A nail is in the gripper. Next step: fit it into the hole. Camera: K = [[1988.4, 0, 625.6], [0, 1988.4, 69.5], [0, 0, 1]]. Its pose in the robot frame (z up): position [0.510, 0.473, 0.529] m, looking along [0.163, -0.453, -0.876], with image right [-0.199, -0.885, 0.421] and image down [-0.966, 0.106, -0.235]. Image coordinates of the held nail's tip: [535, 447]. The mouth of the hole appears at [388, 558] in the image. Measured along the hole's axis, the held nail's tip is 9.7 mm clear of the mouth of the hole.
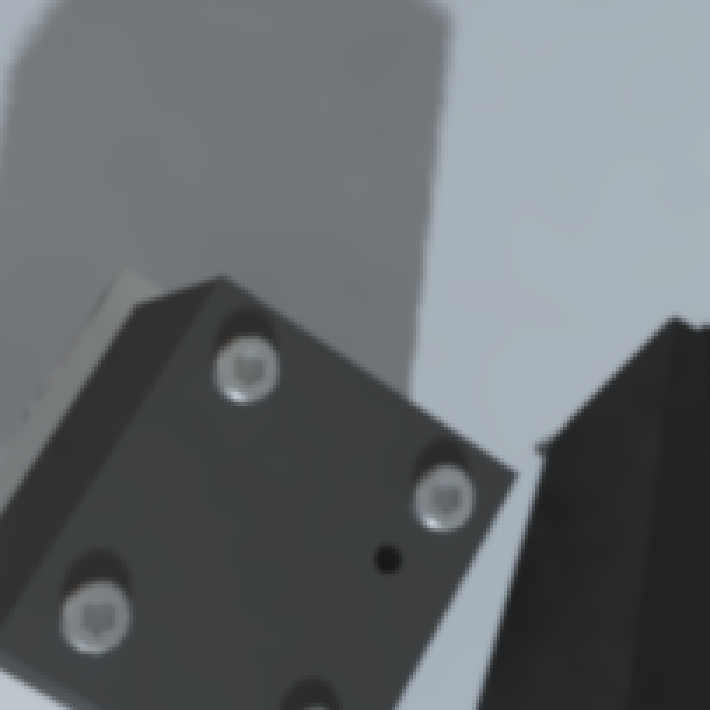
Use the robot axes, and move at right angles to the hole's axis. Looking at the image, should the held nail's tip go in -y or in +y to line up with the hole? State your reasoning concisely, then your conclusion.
Move down in the image ≈ 8.7 mm, along [-0.98, 0.19, -0.04]
Move away from the camera ≈ -8.7 mm, along [-0.19, -0.98, -0.07]
y: 8.7 × 0.19 + -8.7 × -0.98 = 10.2 mm
Answer: +y
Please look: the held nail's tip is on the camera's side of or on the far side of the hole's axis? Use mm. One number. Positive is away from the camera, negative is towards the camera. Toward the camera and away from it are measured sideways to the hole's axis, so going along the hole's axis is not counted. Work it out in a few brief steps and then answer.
Tip at [535, 447], hole at [388, 558]
Gap along the axis ≈ 9.7 mm
Pushed straight in, it lands at [484, 451]
Its miss has a component of 95.3 px away from the camera
Scale that way ≈ 10.99 px/mm
Offset = 95.3 / 10.99 = 8.7 mm
Answer: 8.7
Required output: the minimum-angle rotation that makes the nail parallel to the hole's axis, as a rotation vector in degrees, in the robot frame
[5, 3, 0]
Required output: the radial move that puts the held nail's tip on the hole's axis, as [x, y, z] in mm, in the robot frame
[-6.9, 10.1, 0.2]
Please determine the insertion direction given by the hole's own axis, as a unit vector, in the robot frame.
[0.05, 0.06, -1.00]
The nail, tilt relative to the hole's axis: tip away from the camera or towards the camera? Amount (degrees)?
Can't tell exactly from this view: probably between 19° towards and 30° away. I'd look again from closer, or from another side.
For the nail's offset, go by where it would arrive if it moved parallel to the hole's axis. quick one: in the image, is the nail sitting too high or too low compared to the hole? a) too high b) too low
a
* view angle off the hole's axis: 22°
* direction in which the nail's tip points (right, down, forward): [-0.41, 0.13, 0.91]
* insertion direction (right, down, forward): [-0.48, 0.19, 0.86]
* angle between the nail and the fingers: 48°
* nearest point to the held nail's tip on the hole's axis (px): [435, 560]
